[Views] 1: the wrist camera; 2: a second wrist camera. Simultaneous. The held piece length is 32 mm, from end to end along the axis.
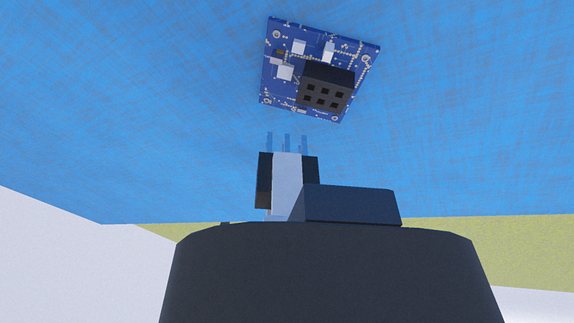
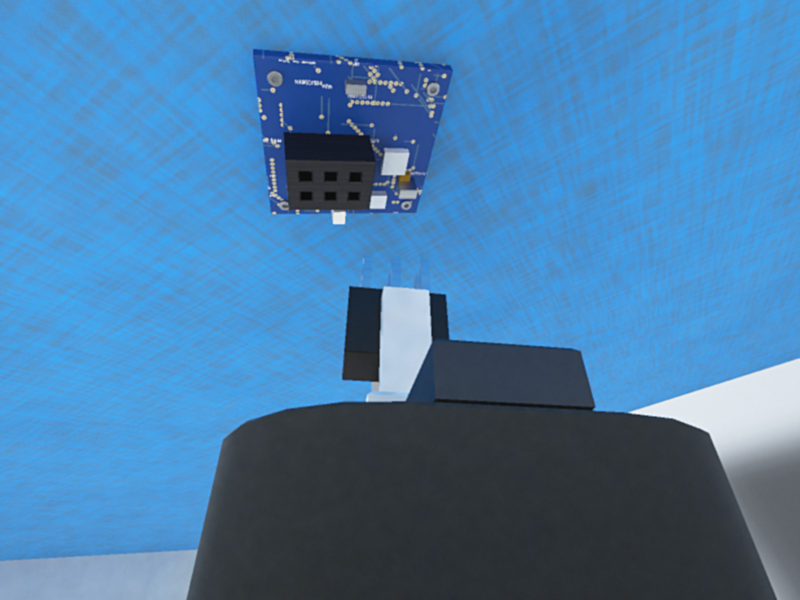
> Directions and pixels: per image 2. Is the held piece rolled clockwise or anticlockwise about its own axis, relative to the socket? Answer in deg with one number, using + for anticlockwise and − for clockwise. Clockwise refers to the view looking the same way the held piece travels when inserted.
+1
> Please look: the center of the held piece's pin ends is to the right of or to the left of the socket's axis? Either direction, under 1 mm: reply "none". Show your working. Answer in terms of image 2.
Tip at (394, 267), socket at (331, 187)
Gap along the axis ≈ 35.3 mm
Pushed straight in, it lands at (375, 187)
Its miss has a component of 43.6 px to the right
Scale that way ≈ 3.01 px/mm
Offset = 43.6 / 3.01 = 14.5 mm
Answer: Right
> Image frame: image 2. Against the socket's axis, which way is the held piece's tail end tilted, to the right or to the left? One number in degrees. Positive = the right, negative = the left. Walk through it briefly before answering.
Tip at (394, 267)
10 mm back along its center line: (393, 296)
If it were straight, that would be at (400, 295)
The difference has a component of 6.7 px to the left
At about 3.6 px/mm, that's 6.7 / 3.6 = 1.9 mm
Its tail end leans asin(1.9 / 10) = 11° that way, so its tip points to the right
Answer: -11
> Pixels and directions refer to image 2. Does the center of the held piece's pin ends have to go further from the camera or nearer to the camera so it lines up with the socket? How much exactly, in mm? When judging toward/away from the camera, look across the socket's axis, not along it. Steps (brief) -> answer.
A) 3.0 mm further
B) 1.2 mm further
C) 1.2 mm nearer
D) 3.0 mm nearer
Image 2: tip at (394, 267), socket at (331, 187)
Image 1: tip at (285, 140), socket at (322, 97)
Let g be the gap along the axis, d the offset away from image 2's camera, and s the offset to the right in image 2
s ≈ 14.5 mm
In image 2 it looks 24.0 mm out along the axis: 0.64 g + 0.77 d - 0.06 s = 24.0
In image 1 it looks 21.8 mm out along the axis: 0.67 g - 0.74 d + 0.03 s = 21.8
Solving: g = 35.2 mm, d = 3.0 mm
Answer: D
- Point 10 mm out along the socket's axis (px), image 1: (320, 110)
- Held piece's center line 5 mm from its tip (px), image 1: (285, 148)
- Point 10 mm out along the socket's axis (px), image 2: (334, 208)
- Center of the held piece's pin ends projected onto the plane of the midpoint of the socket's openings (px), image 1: (296, 90)
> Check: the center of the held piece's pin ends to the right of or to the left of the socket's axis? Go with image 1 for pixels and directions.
Left
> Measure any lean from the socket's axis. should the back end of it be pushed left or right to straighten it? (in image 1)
left
